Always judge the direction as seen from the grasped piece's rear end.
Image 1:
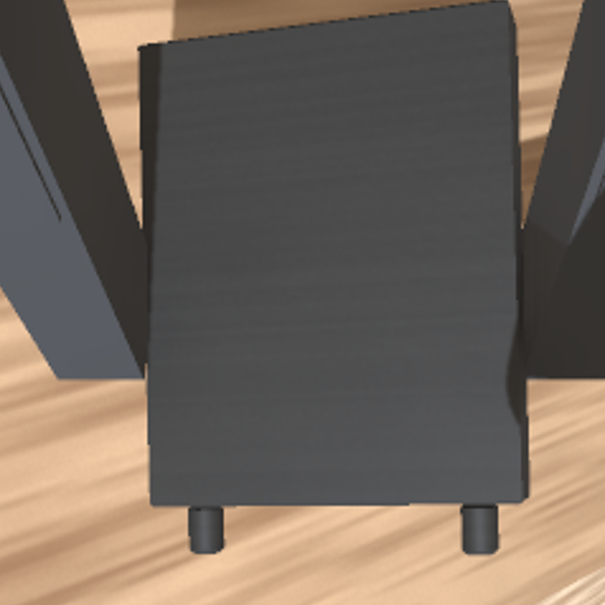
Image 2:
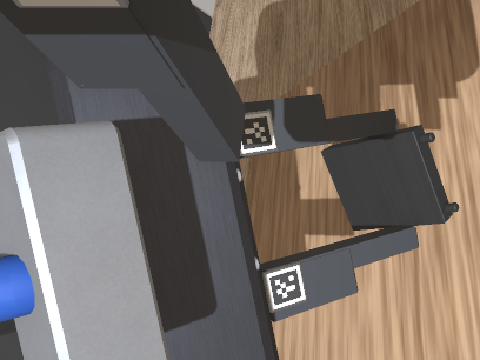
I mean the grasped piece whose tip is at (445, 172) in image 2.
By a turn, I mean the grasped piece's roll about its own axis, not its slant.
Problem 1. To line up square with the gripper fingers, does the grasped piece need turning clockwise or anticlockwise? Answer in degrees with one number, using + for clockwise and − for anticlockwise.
-15
